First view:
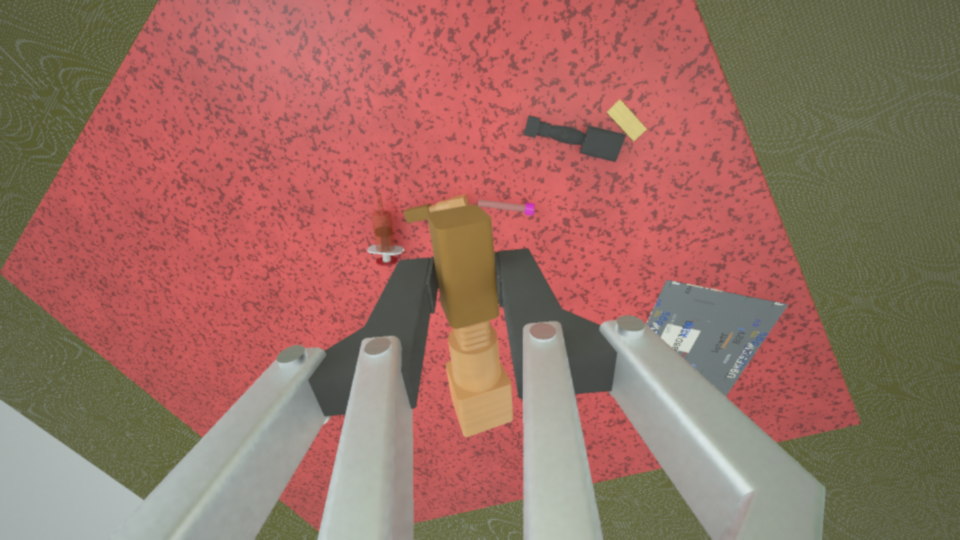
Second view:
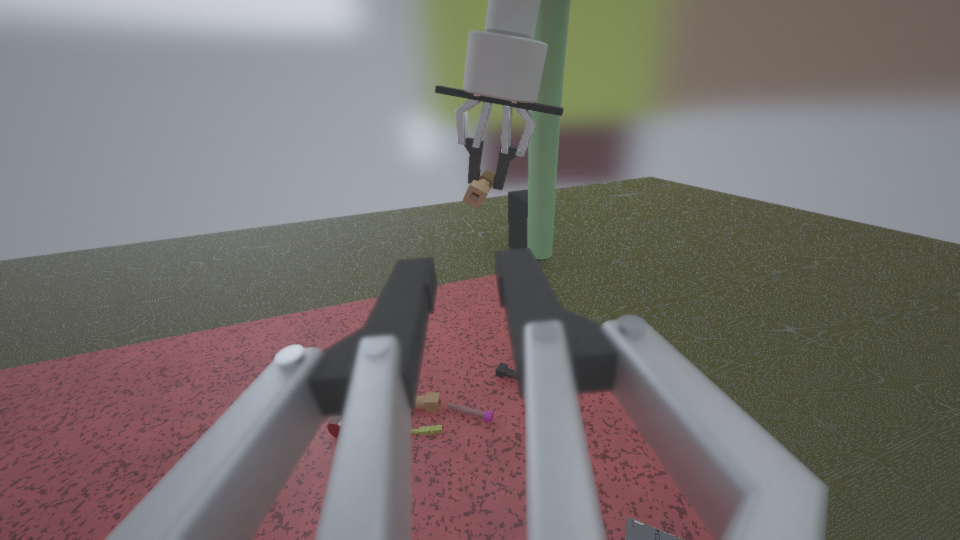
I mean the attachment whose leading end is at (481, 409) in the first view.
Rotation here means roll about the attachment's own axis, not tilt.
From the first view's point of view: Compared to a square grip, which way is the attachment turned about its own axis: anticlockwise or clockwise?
Anticlockwise
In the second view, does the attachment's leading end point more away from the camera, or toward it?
Toward
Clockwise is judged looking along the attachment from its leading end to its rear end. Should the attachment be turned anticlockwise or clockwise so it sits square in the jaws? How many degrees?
Anticlockwise, 16°
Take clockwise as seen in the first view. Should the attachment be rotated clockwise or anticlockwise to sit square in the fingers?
Clockwise
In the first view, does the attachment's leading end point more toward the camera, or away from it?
Away
